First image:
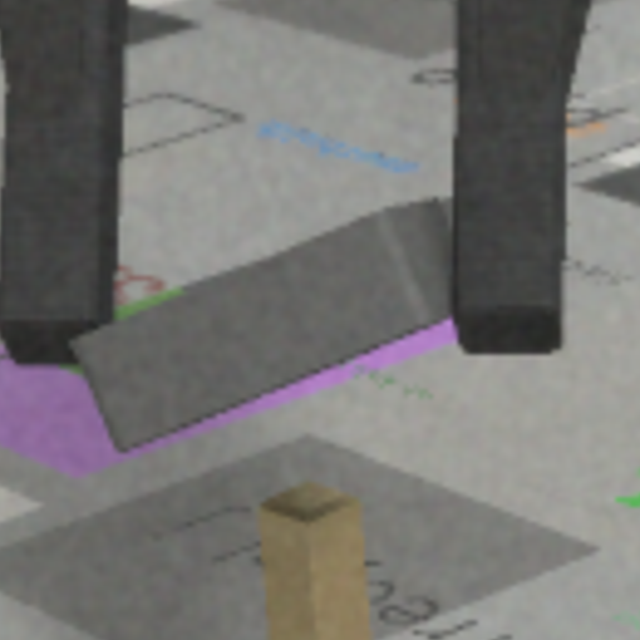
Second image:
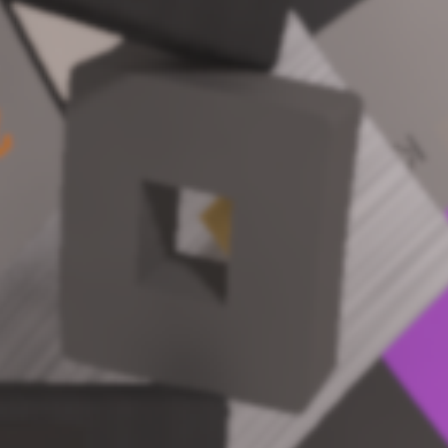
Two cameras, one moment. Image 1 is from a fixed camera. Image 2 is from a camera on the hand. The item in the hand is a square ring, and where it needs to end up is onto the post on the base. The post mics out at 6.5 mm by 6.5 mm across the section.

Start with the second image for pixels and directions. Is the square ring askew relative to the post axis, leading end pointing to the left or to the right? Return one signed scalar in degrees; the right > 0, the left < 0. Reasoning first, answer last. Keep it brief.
Leading end at (222, 210)
10 mm back along its center line: (184, 242)
If it were straight, that would be at (216, 208)
The difference has a component of 33.7 px to the left
At about 9.66 px/mm, that's 33.7 / 9.66 = 3.5 mm
Its back end leans asin(3.5 / 10) = 20° that way, so its leading end points to the right
=> +20
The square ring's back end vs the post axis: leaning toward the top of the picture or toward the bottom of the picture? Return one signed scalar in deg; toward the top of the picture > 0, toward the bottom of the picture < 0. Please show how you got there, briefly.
Leading end at (222, 210)
10 mm back along its center line: (184, 242)
If it were straight, that would be at (216, 208)
The difference has a component of 32.5 px toward the bottom of the picture
At about 11.0 px/mm, that's 32.5 / 11.0 = 3.0 mm
Its back end leans asin(3.0 / 10) = 17° that way, so its leading end points toward the top of the picture
=> -17
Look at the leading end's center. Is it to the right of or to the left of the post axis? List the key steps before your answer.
Leading end at (222, 210), post at (234, 218)
Gap along the axis ≈ 10.6 mm
Pushed straight on, it lands at (228, 213)
Its miss has a component of 6.4 px to the left
Scale that way ≈ 8.39 px/mm
Offset = 6.4 / 8.39 = 0.8 mm
=> left
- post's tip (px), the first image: (308, 495)
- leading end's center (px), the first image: (305, 378)
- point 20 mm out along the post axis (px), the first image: (290, 279)
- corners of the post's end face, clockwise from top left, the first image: (268, 498), (309, 480), (348, 493), (306, 511)
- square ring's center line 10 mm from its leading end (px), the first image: (260, 271)
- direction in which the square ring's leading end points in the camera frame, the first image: [0.38, 0.92, 0.12]
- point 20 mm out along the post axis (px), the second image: (224, 214)
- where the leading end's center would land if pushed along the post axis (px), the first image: (314, 491)
